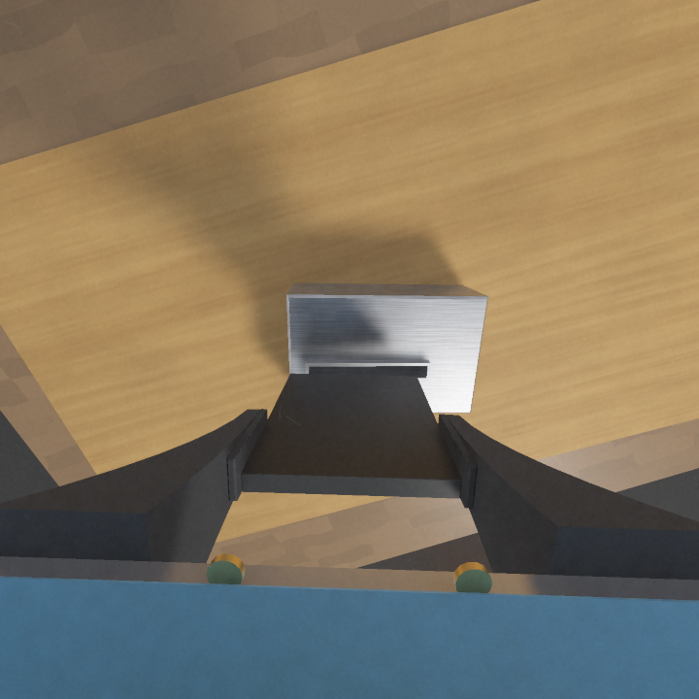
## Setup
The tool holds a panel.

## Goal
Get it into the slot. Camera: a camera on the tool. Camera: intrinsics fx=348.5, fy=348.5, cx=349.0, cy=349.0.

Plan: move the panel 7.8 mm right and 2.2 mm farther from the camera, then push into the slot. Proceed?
No. Tilt the panel's back end 4.0° right and 2.8° farther from the camera, pivoting on its leading end. Then make that move, and push it straight in.
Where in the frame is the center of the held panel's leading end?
[353, 380]
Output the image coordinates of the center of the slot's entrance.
[368, 372]
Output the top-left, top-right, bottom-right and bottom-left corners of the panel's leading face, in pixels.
[290, 373], [417, 376], [416, 388], [290, 385]
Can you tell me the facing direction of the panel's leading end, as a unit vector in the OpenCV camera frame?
[0.02, -0.30, 0.95]
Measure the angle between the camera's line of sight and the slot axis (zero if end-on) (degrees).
24.1°
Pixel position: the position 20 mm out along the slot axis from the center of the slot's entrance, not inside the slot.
[373, 390]
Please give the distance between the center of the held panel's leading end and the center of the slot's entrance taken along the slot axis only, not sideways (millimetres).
10.6 mm
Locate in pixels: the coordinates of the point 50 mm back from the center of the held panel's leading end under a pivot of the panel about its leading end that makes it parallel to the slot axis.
[364, 445]
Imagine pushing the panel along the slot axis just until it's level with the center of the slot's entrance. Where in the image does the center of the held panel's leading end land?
[352, 371]
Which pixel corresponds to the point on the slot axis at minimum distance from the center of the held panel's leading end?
[371, 381]
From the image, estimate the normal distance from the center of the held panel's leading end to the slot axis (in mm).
8.1 mm
